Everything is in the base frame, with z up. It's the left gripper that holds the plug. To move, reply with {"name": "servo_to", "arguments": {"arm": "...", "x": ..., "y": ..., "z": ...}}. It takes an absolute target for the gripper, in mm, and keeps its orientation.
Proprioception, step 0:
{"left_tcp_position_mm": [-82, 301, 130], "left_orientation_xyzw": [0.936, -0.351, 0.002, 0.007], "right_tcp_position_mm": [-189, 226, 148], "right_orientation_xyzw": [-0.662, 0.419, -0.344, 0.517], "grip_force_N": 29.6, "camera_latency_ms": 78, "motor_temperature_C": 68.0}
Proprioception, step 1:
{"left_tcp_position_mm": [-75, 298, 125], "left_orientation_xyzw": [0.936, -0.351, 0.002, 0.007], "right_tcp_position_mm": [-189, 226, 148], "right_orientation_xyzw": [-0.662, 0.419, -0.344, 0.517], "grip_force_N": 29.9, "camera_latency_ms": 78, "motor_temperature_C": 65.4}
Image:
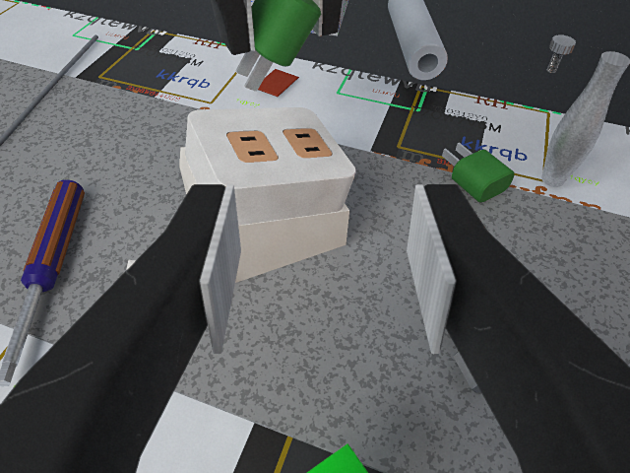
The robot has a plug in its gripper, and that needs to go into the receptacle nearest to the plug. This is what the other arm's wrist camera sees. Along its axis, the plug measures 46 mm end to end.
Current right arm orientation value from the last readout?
[-0.662, 0.419, -0.344, 0.517]
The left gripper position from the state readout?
[-75, 298, 125]
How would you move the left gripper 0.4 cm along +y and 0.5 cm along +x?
{"name": "servo_to", "arguments": {"arm": "left", "x": -70, "y": 302, "z": 125}}
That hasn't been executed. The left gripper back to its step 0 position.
{"name": "servo_to", "arguments": {"arm": "left", "x": -82, "y": 301, "z": 130}}
